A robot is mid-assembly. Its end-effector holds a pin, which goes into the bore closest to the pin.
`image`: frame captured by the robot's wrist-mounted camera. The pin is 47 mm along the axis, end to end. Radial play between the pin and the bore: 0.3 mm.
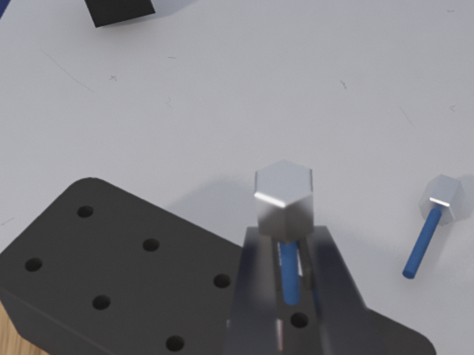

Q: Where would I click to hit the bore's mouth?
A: (299, 319)
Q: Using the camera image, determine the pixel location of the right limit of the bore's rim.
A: (308, 320)
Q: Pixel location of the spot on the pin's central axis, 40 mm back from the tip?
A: (285, 201)
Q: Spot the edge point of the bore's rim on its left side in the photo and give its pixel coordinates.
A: (290, 319)
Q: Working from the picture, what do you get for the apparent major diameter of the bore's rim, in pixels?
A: 18 px
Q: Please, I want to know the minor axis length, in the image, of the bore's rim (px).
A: 16 px
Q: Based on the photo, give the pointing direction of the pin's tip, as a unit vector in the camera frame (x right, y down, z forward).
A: [0.08, 0.67, 0.74]
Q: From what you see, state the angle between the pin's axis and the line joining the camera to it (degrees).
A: 35°
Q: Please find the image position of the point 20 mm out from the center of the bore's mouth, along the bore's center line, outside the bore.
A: (302, 281)
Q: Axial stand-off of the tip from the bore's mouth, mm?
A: 11.7 mm
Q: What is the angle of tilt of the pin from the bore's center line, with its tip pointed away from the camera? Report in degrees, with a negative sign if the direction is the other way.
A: -2
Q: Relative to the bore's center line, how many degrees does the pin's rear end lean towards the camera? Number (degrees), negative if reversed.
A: -2
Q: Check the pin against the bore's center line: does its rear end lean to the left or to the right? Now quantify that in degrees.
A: Left, 4°
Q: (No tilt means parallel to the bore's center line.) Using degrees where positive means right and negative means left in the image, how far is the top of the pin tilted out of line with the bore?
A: -4°
